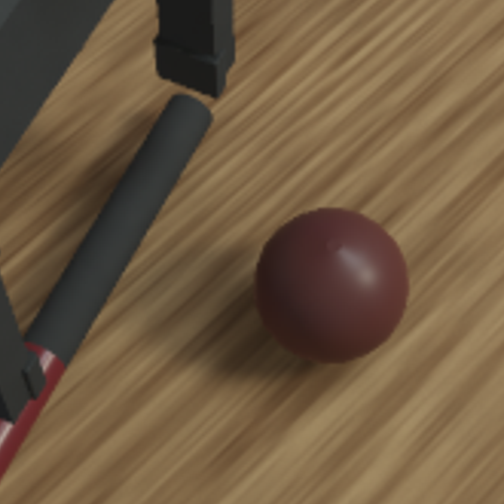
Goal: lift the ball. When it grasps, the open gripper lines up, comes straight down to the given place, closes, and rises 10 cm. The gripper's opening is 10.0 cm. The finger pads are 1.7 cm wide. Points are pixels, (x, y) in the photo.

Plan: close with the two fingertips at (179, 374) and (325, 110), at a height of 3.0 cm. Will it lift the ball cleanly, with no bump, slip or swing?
No
